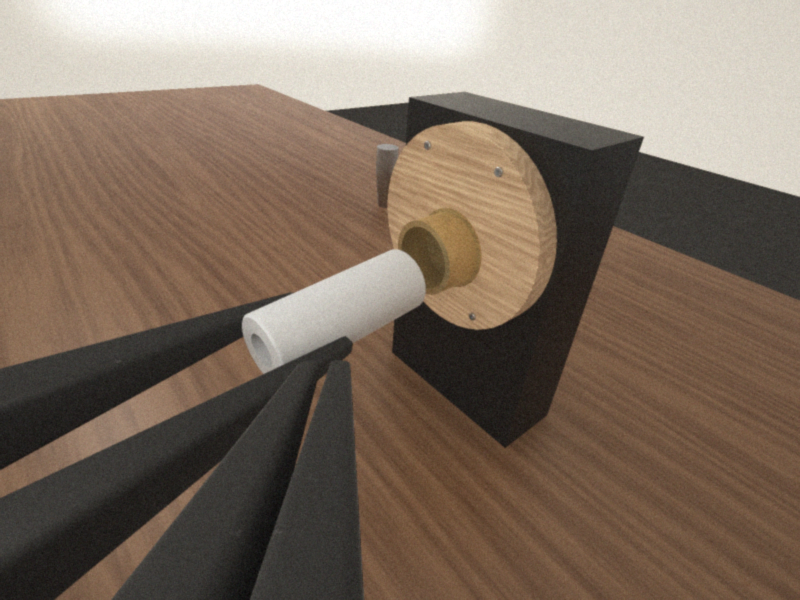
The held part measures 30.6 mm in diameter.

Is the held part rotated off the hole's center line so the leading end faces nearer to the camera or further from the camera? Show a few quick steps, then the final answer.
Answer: Leading end at (402, 279)
50 mm back along its center line: (319, 321)
If it were straight, that would be at (314, 313)
The difference has a component of 1.9 px nearer to the camera
At about 0.95 px/mm, that's 1.9 / 0.95 = 2.0 mm
Its tail end leans asin(2.0 / 50) = 2° that way, so its leading end points further from the camera
Answer: further
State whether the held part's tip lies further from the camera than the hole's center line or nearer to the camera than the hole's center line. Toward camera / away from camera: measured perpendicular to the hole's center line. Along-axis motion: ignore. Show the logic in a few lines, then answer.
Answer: Leading end at (402, 279), hole at (422, 258)
Gap along the axis ≈ 12.5 mm
Pushed straight in, it lands at (421, 271)
Its miss has a component of 5.3 px further from the camera
Scale that way ≈ 1.23 px/mm
Offset = 5.3 / 1.23 = 4.3 mm
Answer: further
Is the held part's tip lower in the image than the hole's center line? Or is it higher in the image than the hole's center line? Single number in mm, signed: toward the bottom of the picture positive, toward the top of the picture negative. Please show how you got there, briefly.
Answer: Leading end at (402, 279), hole at (422, 258)
Gap along the axis ≈ 12.5 mm
Pushed straight in, it lands at (421, 271)
Its miss has a component of 12.3 px toward the bottom of the picture
Scale that way ≈ 1.99 px/mm
Offset = 12.3 / 1.99 = 6.2 mm
Answer: 6.2
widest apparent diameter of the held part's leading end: 62 px
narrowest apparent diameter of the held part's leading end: 38 px
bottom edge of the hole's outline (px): (433, 288)
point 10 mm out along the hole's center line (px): (407, 263)
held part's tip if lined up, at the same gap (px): (403, 265)
